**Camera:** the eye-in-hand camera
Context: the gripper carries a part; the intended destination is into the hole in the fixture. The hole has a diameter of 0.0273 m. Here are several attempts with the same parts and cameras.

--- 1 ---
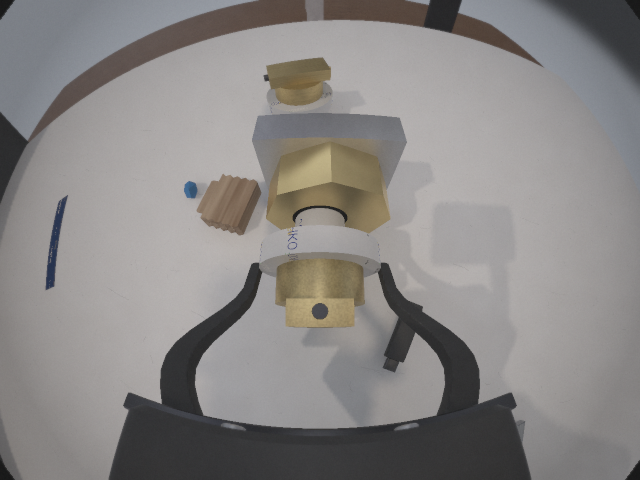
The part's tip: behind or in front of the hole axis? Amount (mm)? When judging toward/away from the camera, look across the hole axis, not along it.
0.0 mm
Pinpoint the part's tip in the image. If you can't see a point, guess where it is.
[320, 219]

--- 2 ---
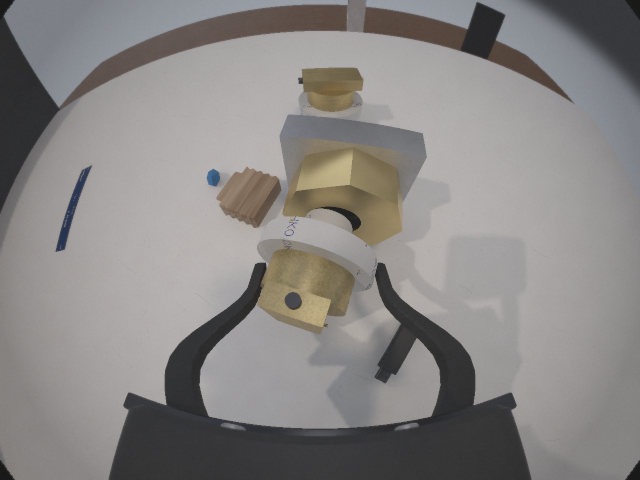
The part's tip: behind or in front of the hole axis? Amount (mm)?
1.5 mm in front
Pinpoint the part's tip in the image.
[329, 222]

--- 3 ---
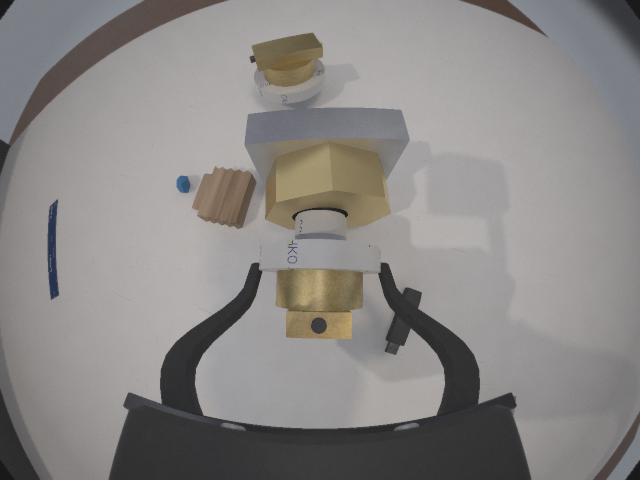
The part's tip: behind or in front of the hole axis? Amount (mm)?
2.6 mm in front
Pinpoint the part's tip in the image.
[320, 217]
